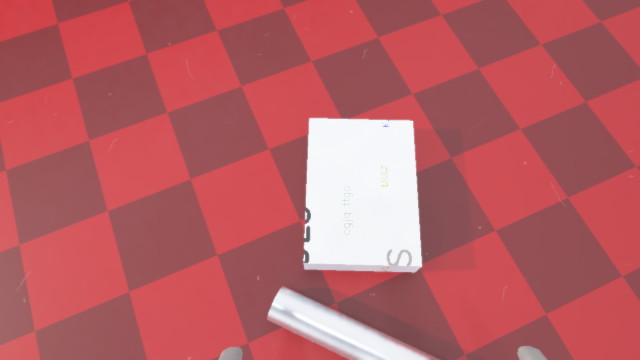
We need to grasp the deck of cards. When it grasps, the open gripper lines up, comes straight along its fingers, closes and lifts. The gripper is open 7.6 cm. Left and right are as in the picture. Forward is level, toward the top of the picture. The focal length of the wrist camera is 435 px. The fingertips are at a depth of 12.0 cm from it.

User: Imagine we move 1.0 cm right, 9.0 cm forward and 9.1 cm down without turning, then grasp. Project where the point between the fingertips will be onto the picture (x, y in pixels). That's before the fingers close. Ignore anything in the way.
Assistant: (368, 177)

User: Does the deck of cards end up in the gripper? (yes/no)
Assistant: yes

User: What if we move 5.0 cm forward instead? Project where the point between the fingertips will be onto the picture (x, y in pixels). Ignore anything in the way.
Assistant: (371, 182)

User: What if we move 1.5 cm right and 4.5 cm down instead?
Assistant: (406, 353)
